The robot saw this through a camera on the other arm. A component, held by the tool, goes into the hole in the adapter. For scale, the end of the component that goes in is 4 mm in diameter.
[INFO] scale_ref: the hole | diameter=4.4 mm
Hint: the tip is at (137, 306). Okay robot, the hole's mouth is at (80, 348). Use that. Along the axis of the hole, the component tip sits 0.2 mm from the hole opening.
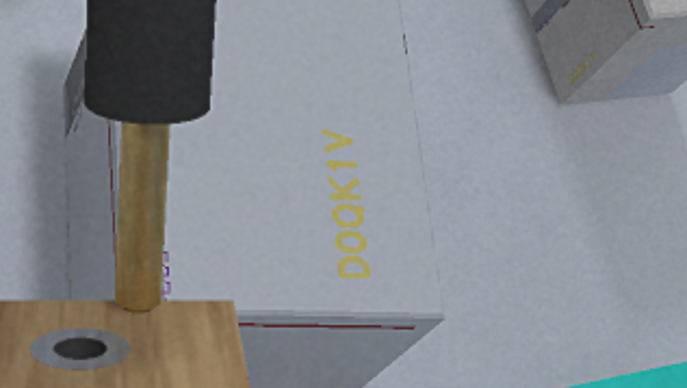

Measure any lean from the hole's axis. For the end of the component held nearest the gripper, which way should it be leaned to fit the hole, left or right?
left
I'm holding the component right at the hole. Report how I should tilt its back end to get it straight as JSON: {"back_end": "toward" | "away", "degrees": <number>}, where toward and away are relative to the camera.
{"back_end": "away", "degrees": 3}
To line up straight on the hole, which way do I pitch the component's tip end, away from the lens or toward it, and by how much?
Toward the lens, 3°
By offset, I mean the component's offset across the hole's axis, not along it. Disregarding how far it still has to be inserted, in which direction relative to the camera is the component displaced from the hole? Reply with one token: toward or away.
away
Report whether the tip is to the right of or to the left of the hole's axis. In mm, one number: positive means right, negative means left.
5
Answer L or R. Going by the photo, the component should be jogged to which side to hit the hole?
L
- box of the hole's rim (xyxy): [53, 337, 107, 360]
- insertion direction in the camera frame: [0.00, 0.97, 0.24]
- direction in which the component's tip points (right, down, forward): [-0.03, 0.96, 0.29]
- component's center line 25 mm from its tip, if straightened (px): (138, 17)
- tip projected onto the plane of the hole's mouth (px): (137, 308)
